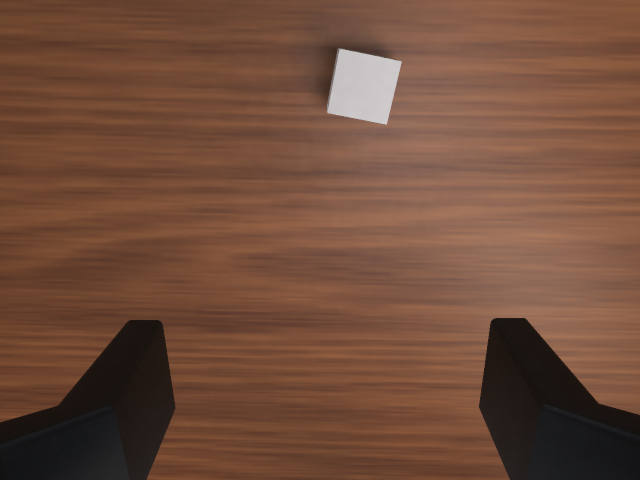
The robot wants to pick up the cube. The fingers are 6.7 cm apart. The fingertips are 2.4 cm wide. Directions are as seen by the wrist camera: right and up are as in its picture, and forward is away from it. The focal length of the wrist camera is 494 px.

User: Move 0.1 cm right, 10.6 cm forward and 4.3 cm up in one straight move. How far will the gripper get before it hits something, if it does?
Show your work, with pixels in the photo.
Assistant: Path of the gripper's tip: [326, 367] to [325, 201]
Height above the table: 15.2 cm to 3.7 cm
Nothing is in the way.
Answer: All the way

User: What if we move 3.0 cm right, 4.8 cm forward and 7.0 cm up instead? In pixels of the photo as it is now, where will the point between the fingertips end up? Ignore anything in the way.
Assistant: [419, 101]

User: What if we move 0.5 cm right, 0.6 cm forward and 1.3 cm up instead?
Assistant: [348, 302]
